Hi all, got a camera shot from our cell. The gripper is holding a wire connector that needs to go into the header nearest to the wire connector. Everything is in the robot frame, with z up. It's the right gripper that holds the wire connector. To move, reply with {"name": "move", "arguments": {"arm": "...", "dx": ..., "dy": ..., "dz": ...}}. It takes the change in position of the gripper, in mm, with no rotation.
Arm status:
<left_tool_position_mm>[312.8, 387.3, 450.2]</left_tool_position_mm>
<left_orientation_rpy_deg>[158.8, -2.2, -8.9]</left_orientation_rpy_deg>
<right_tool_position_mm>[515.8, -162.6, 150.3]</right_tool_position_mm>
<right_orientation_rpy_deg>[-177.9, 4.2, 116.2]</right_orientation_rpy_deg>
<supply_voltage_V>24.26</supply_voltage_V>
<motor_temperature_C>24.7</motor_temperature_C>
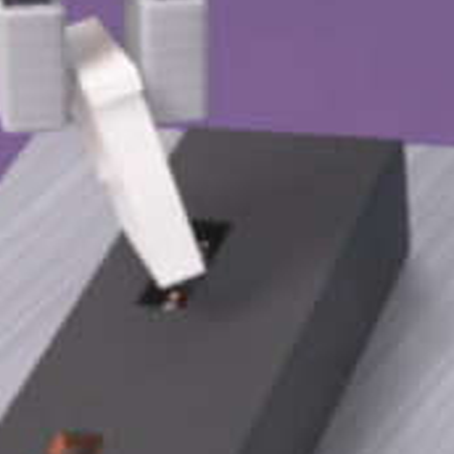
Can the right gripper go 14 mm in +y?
{"name": "move", "arguments": {"arm": "right", "dx": 0.0, "dy": 14.0, "dz": 0.0}}
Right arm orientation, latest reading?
[-177.9, 4.2, 116.2]
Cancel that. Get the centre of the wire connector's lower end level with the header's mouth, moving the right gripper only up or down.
{"name": "move", "arguments": {"arm": "right", "dx": 0.0, "dy": 0.0, "dz": -5.5}}
